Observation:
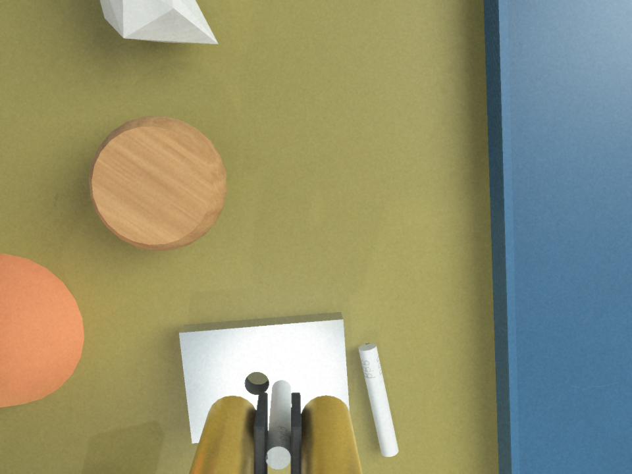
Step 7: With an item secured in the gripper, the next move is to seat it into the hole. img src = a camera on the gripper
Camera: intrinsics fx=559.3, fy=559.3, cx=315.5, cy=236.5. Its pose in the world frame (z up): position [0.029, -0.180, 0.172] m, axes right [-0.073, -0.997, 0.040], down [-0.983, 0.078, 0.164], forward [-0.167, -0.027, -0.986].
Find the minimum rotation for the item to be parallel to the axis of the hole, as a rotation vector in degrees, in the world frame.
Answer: [0, 0, 0]

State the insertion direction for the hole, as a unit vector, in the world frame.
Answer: [0.00, 0.00, -1.00]

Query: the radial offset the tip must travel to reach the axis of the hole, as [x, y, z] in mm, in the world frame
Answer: [0.9, 7.5, 0.0]

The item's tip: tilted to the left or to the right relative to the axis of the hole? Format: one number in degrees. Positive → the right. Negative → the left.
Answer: 0.0

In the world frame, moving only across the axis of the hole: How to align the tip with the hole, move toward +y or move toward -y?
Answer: +y

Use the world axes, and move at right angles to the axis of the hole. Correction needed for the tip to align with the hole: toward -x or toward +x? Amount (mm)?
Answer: +x, 0.9 mm

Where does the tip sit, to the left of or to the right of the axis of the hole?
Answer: right

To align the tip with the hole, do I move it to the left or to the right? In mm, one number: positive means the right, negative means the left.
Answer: -7.5

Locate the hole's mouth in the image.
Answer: [256, 383]

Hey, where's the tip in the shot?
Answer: [281, 388]

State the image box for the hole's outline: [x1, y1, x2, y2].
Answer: [244, 371, 269, 395]

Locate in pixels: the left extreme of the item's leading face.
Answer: [271, 388]

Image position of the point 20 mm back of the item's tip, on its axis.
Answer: [279, 421]

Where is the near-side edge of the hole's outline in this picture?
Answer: [257, 371]

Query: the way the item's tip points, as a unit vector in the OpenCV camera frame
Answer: [-0.04, -0.16, 0.99]

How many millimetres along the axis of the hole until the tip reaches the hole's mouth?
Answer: 3.5 mm

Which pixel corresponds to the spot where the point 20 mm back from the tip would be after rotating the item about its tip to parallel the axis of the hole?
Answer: [279, 421]

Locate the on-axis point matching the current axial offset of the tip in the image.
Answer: [256, 388]

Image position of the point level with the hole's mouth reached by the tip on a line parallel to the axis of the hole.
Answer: [281, 384]
